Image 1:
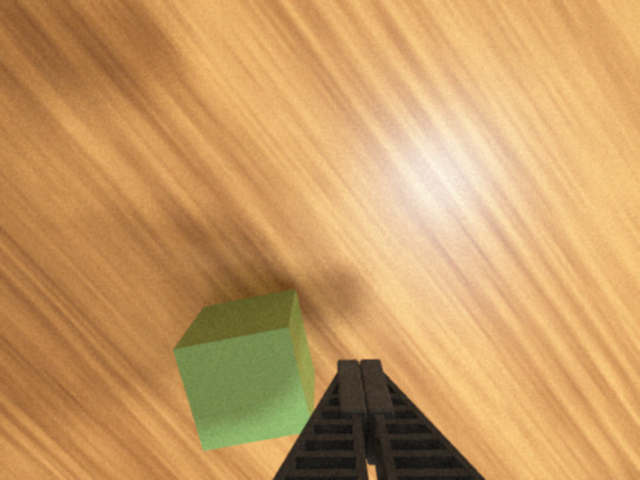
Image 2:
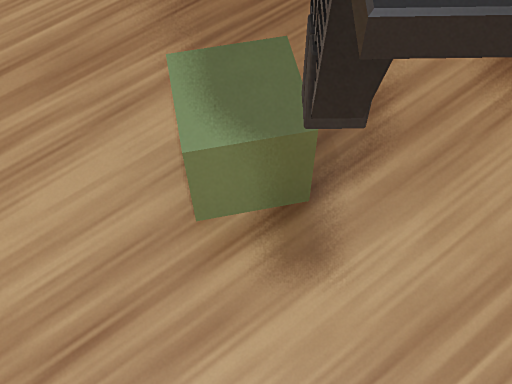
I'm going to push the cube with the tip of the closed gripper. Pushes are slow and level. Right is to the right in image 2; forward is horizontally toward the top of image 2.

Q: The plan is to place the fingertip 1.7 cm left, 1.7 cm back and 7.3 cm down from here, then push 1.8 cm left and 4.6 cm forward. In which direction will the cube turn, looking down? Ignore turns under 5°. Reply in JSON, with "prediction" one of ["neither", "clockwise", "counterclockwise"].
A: {"prediction": "clockwise"}
